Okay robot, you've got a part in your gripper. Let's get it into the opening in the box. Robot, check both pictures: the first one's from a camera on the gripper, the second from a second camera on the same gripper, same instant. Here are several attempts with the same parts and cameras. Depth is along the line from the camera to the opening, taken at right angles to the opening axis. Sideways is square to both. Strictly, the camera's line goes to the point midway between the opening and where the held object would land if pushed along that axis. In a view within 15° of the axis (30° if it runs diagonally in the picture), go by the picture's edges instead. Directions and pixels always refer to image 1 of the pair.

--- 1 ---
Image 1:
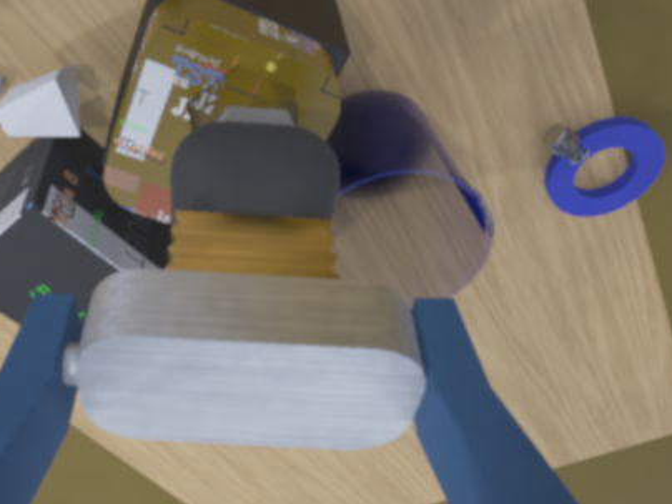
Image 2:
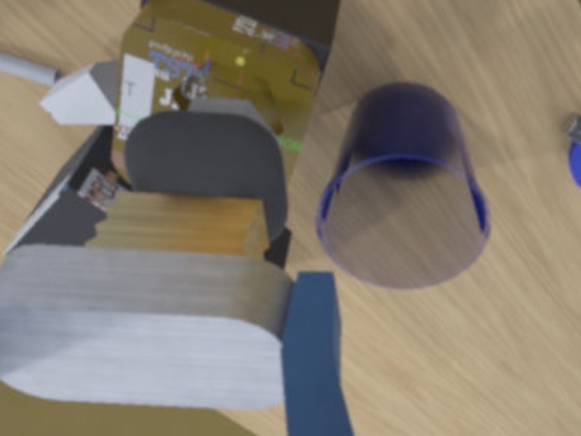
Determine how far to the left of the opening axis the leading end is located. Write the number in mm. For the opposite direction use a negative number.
-2.1
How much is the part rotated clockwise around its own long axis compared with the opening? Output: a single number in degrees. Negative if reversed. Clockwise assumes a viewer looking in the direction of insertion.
-20
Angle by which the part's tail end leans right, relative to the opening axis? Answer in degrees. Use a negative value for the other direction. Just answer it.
-2

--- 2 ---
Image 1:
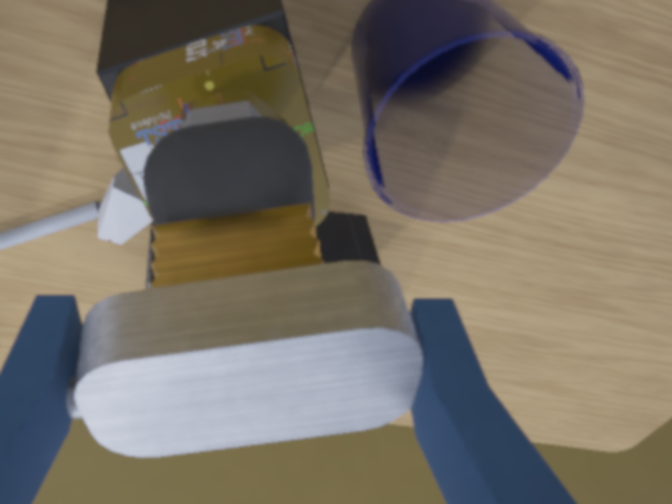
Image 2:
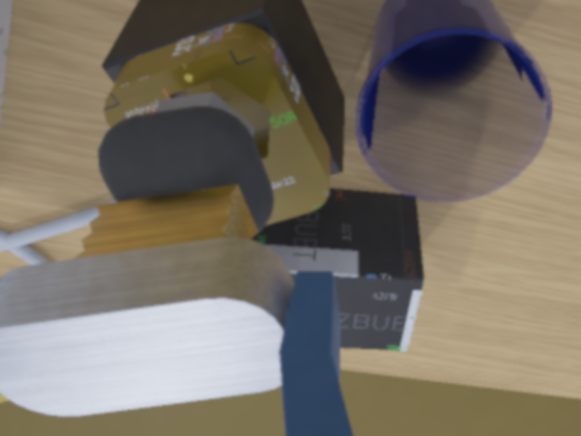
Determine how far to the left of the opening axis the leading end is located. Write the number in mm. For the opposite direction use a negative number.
1.0
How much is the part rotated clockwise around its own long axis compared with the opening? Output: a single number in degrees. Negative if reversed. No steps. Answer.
10
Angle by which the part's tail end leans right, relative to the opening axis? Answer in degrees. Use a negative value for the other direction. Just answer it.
0

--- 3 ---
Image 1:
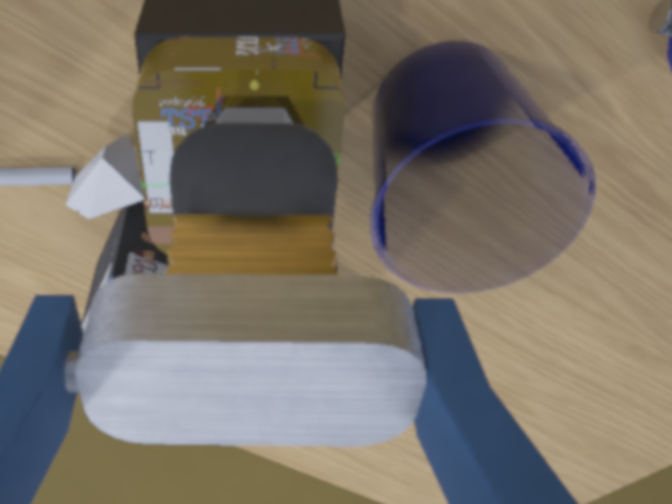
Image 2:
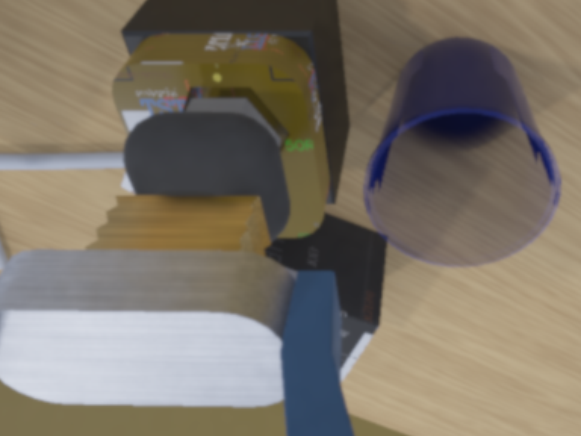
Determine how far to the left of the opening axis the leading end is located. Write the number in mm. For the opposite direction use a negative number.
0.0
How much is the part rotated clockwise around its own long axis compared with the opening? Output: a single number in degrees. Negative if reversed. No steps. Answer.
0
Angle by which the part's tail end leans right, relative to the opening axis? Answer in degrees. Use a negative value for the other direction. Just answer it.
0

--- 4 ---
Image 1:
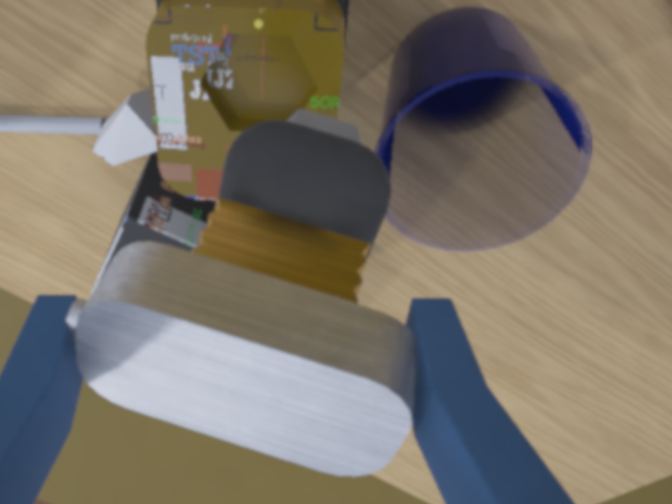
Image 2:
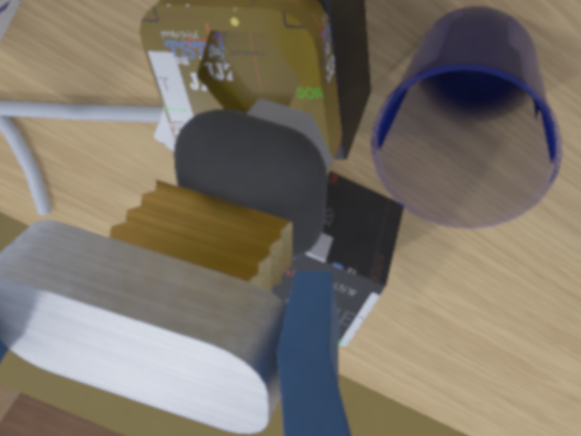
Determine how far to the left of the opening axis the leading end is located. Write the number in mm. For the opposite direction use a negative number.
-17.4
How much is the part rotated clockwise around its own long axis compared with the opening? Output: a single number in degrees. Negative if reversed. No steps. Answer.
10
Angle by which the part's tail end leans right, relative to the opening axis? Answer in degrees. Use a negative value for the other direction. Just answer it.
-8

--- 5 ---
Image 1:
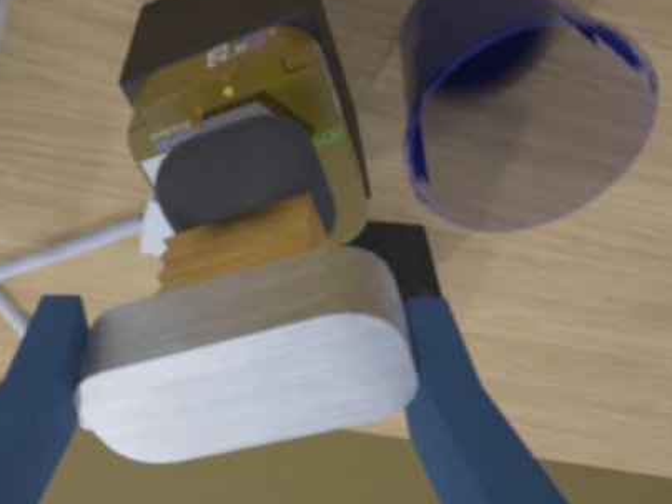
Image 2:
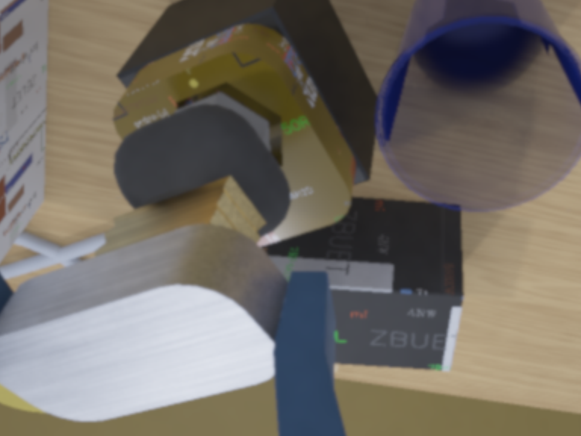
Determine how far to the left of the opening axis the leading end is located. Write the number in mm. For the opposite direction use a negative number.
1.4
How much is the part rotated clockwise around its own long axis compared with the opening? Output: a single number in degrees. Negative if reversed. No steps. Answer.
0
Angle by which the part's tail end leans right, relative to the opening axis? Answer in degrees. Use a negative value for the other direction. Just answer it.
0

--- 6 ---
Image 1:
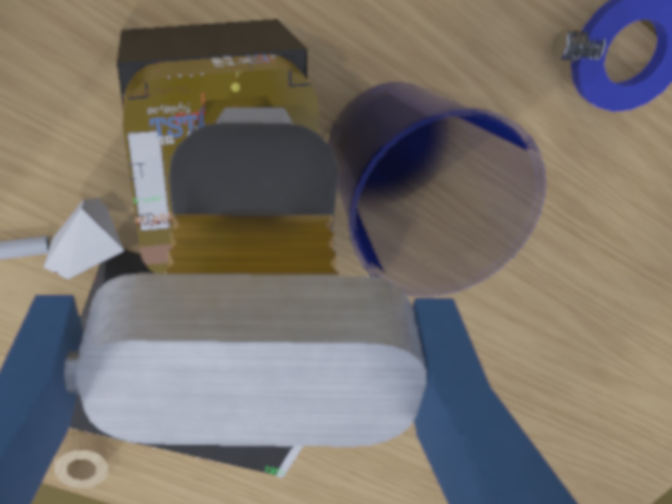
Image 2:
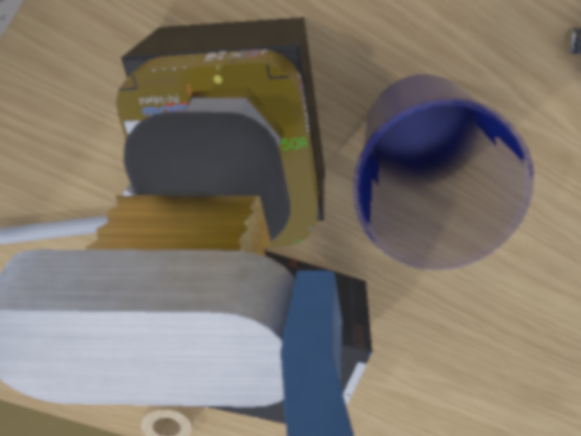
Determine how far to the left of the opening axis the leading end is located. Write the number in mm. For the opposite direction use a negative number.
-3.7
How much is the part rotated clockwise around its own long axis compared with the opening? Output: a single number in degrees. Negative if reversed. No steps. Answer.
1
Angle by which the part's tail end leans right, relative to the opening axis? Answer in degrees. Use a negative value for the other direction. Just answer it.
-12
